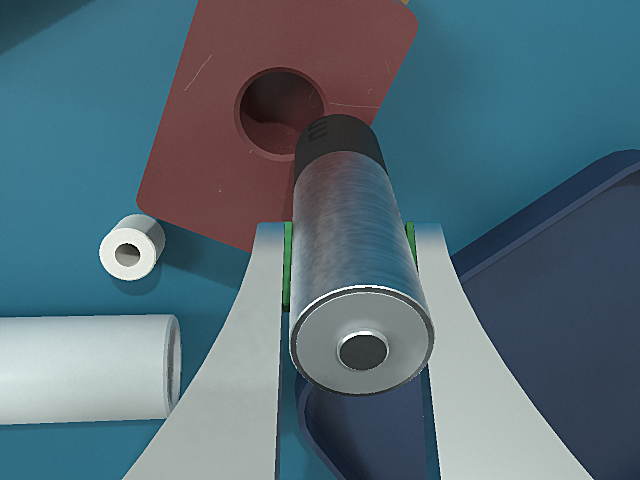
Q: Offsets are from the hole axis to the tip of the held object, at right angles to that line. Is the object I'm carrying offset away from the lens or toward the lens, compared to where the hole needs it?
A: It's offset away from the lens.
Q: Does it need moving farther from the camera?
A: No.
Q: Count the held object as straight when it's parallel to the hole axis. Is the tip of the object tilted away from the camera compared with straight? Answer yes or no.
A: no
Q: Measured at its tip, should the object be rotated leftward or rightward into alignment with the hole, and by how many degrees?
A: Rightward, 2°
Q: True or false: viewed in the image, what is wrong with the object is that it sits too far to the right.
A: True
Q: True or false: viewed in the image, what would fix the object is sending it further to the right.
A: False
